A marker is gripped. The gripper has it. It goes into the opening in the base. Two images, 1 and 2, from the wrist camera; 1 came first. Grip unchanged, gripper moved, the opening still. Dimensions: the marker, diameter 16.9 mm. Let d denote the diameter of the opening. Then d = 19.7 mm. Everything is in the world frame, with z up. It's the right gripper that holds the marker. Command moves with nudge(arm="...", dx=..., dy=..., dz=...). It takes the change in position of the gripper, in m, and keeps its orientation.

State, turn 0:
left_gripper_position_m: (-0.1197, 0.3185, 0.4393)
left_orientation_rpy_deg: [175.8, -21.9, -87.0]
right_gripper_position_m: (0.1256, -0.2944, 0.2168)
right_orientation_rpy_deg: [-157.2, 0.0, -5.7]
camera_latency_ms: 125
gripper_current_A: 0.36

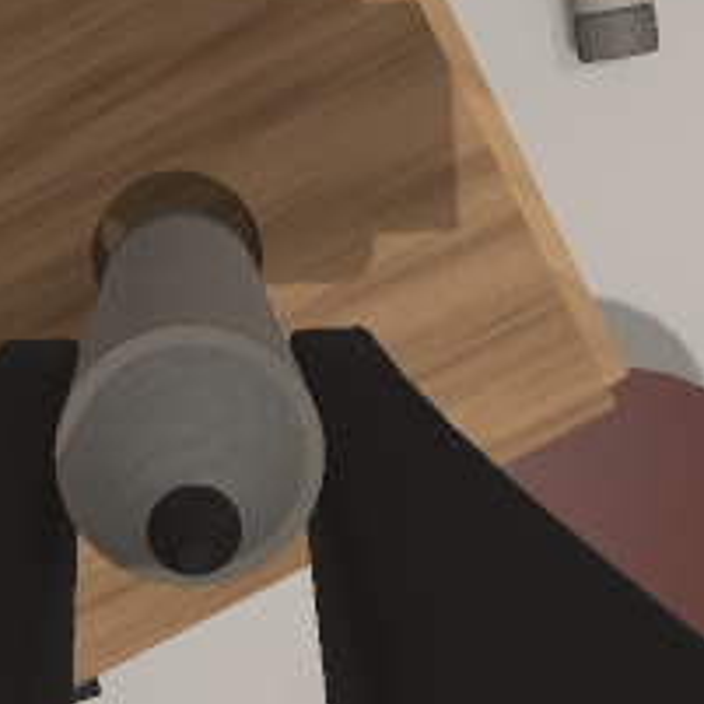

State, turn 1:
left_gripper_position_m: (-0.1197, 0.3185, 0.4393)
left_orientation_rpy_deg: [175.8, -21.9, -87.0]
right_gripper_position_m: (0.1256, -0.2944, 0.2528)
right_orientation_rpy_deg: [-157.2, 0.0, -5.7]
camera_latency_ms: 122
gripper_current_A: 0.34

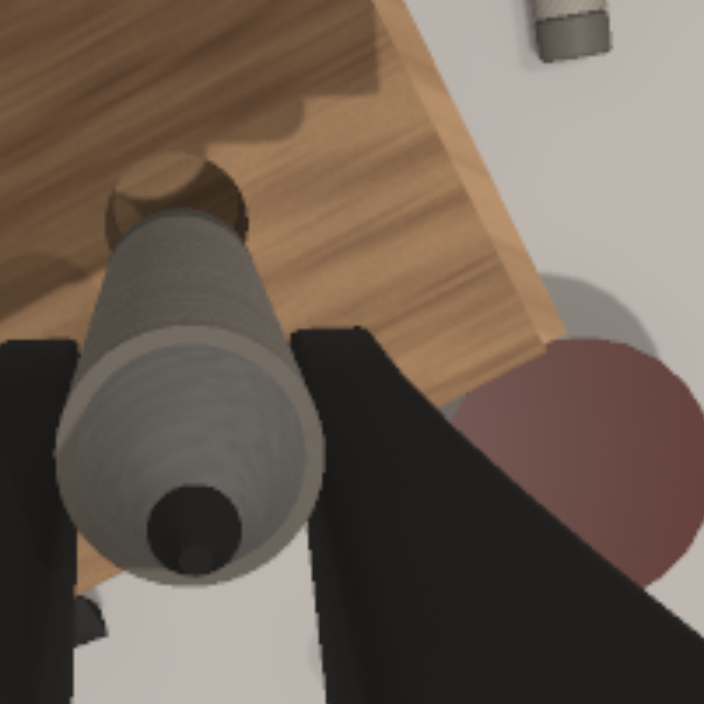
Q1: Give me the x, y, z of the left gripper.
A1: (-0.1197, 0.3185, 0.4393)
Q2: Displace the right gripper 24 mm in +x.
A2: nudge(arm="right", dx=0.0240, dy=0.0000, dz=0.0000)
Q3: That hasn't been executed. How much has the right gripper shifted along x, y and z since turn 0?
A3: (0.0000, 0.0000, 0.0360)
